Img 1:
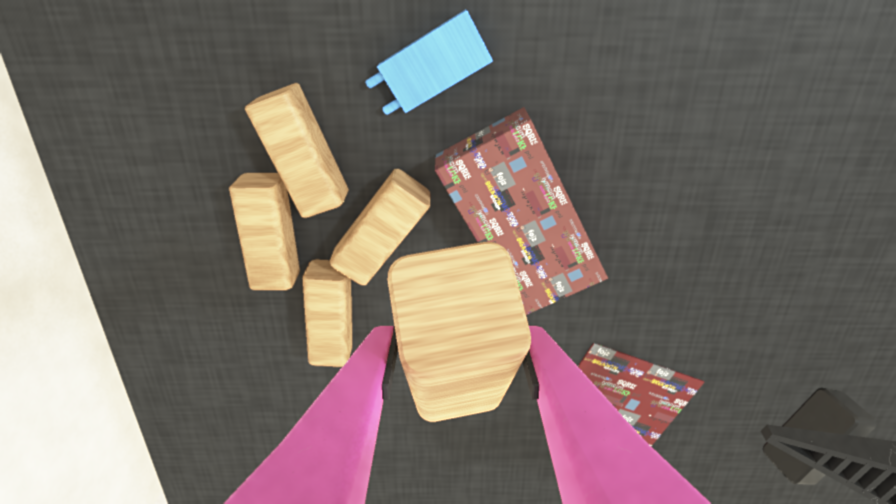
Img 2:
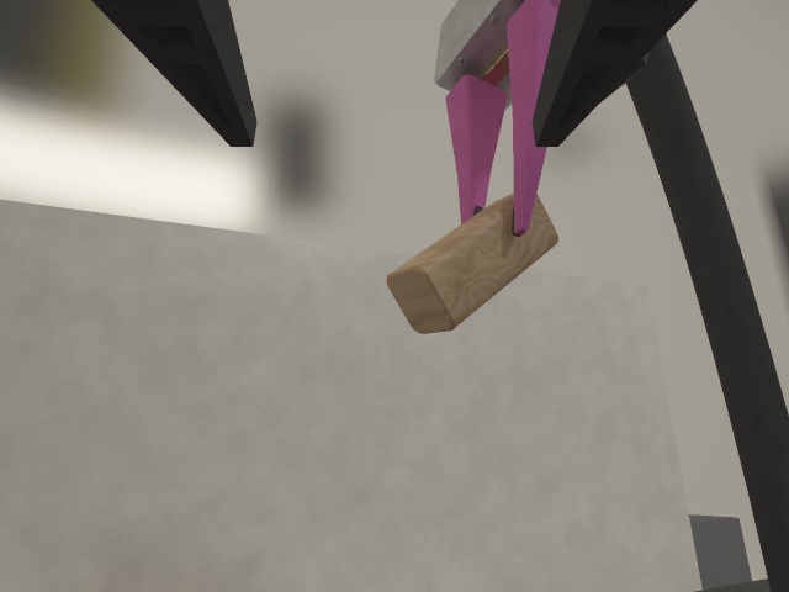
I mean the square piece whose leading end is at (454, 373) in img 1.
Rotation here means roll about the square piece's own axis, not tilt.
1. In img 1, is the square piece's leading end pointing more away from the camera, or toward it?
away
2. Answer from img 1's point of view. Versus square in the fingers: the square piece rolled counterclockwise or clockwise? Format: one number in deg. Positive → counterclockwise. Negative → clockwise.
10.8
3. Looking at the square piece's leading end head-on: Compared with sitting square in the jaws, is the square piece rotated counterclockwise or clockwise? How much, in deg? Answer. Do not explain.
clockwise, 10.8°
